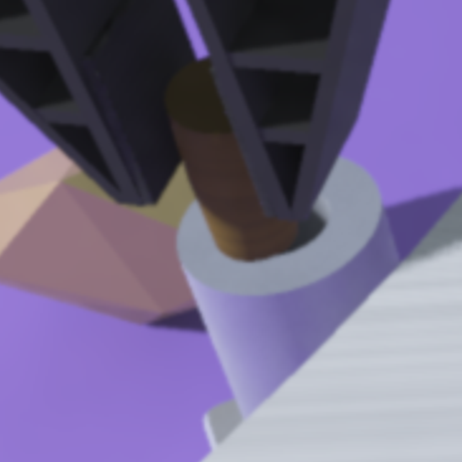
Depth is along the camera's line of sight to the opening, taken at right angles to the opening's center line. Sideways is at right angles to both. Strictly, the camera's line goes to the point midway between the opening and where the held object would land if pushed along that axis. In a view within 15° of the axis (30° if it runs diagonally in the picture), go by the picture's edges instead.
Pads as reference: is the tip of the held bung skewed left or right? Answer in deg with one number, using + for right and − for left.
-7.6

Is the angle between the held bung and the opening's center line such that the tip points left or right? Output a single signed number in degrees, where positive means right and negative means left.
-4.5

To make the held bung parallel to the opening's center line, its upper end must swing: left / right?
Left

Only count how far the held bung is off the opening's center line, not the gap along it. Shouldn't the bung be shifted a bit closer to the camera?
No

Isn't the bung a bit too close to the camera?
Yes

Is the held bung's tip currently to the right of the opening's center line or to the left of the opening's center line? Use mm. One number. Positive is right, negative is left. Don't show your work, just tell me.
-3.3

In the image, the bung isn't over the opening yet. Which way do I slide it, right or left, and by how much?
Right, 3.3 mm

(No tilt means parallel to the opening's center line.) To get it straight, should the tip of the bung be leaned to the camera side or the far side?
Lean it 6.9° to the camera side.

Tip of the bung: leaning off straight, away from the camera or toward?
Away

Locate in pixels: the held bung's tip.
(256, 230)

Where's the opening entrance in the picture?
(280, 220)

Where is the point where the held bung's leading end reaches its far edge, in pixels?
(246, 201)

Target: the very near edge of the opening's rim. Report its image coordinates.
(291, 252)

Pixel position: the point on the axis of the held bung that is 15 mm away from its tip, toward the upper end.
(239, 154)

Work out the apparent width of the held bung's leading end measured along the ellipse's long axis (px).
86 px

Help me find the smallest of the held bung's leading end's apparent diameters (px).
61 px

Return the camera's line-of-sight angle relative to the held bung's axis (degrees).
40.7 deg

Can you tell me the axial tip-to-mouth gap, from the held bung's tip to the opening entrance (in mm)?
9.7 mm

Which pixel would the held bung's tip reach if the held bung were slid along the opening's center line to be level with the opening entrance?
(274, 280)

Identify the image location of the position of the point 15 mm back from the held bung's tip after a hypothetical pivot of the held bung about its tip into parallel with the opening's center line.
(226, 147)

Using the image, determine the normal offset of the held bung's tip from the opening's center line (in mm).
11.4 mm
